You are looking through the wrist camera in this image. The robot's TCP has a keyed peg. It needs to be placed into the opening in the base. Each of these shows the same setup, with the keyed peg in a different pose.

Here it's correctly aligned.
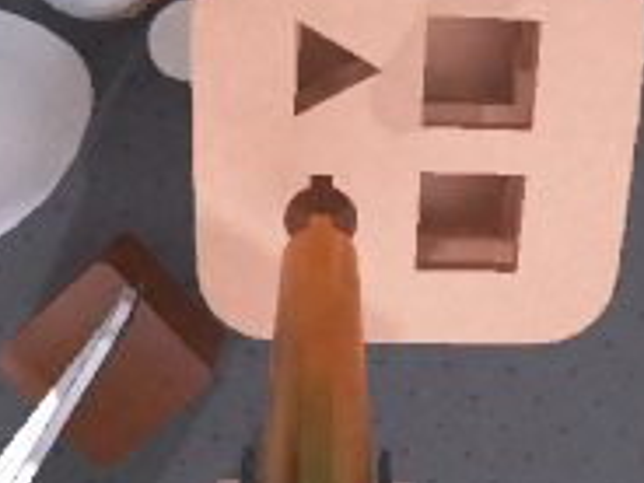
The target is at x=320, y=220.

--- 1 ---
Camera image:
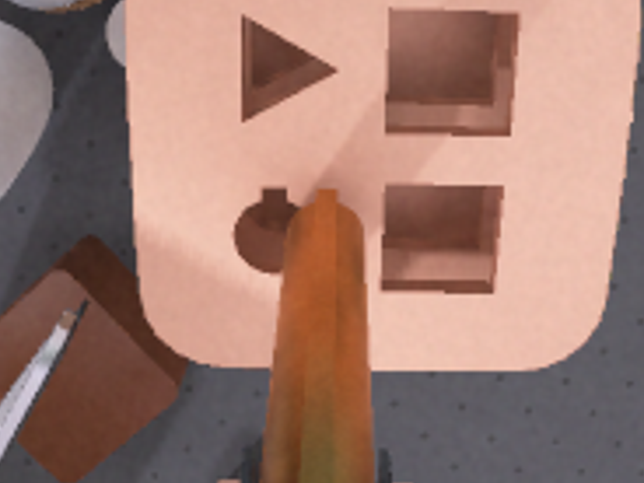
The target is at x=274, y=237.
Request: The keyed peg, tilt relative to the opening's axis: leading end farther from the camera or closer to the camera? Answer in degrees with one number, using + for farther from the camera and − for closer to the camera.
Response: -3
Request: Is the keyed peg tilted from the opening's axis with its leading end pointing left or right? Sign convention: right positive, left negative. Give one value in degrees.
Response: 0
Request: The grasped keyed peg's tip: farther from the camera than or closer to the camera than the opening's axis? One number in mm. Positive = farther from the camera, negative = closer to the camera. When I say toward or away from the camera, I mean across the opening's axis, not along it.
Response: -1.3

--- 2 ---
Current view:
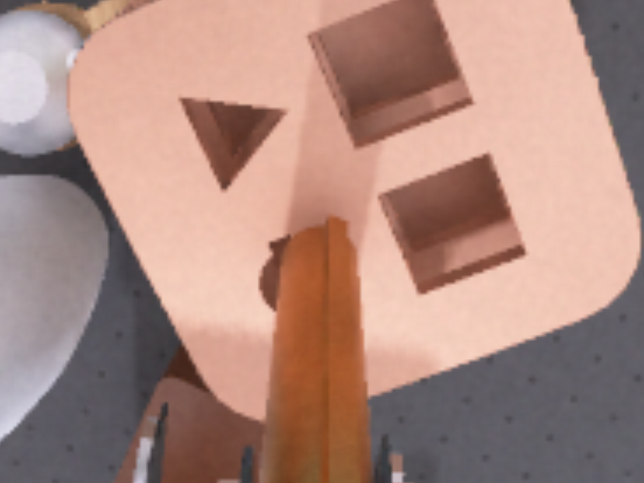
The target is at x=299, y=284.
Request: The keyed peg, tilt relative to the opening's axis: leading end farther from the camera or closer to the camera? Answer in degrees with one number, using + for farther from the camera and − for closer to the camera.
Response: 0
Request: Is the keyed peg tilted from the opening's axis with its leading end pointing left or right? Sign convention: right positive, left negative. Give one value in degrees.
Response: 0
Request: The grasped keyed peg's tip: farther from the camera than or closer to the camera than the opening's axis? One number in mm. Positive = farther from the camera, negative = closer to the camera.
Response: -5.3

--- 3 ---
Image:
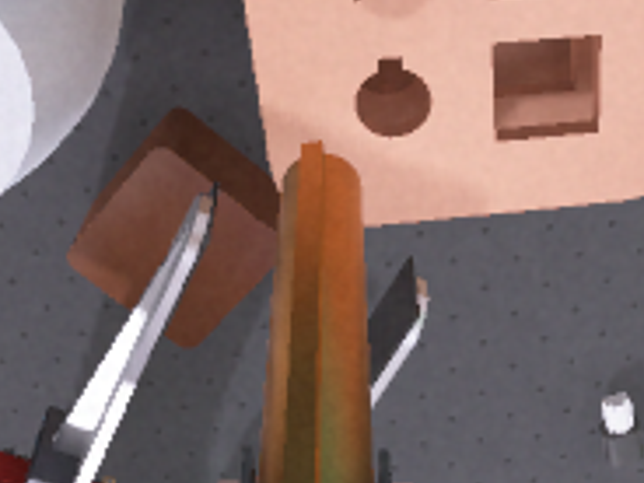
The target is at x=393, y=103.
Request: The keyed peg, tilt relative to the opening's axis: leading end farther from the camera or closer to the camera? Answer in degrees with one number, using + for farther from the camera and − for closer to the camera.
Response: 0
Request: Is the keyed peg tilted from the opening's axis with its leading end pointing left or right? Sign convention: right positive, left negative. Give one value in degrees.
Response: 2
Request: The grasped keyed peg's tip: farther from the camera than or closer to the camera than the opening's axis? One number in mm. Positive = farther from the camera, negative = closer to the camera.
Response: 4.1

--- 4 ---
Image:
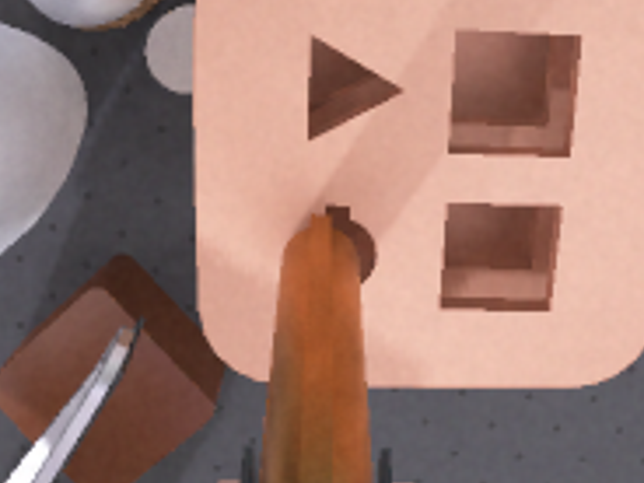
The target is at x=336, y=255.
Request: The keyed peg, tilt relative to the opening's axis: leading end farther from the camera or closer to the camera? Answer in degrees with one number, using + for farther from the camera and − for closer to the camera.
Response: 0
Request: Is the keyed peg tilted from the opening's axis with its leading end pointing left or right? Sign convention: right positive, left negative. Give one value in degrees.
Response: 0
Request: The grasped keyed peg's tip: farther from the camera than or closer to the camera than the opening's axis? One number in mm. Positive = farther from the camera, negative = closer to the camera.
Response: 1.2

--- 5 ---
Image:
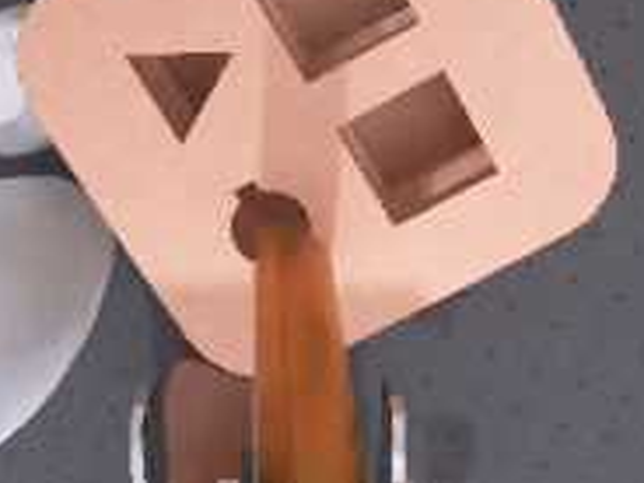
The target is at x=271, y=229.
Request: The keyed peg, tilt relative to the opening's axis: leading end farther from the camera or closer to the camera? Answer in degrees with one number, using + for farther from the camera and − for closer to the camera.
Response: 1
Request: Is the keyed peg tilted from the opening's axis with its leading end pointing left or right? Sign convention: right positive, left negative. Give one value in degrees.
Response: -4
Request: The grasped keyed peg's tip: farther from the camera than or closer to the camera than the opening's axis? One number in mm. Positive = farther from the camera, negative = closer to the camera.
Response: 7.0

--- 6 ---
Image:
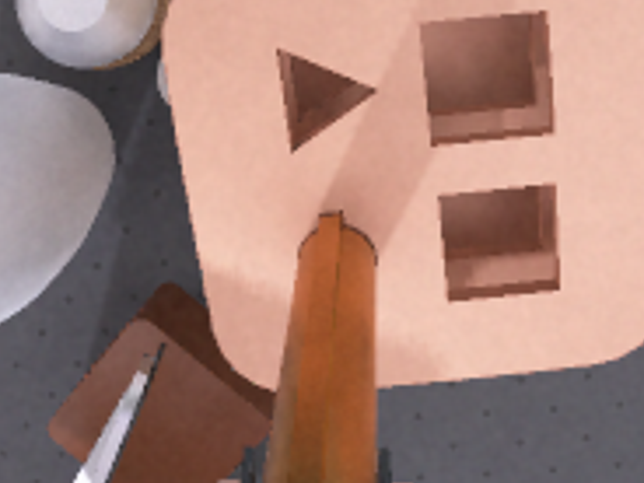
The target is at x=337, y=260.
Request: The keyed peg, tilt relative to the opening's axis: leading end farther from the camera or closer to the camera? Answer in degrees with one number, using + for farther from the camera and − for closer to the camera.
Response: 0
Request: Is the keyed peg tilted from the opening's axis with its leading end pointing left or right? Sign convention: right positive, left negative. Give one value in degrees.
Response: 0
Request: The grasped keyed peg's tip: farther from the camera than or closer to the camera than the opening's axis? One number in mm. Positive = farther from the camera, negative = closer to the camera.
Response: -0.3

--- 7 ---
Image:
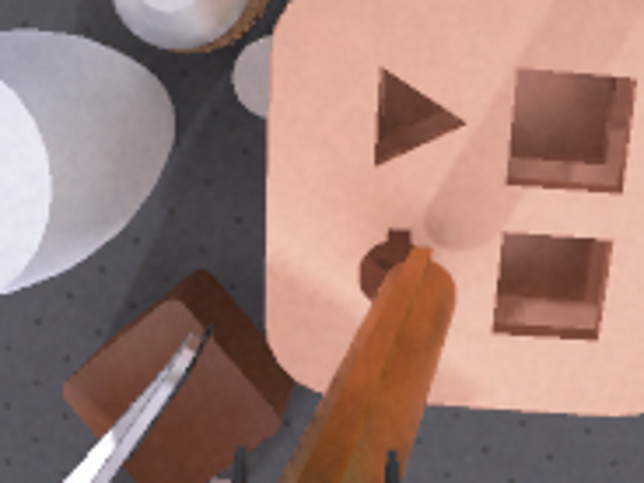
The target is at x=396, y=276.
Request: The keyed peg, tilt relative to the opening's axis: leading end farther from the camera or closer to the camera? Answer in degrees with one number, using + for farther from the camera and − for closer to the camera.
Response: 2
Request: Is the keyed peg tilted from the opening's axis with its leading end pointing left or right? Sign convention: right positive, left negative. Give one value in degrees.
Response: 7
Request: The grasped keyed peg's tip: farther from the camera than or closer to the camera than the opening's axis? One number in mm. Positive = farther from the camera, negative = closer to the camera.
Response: -1.0
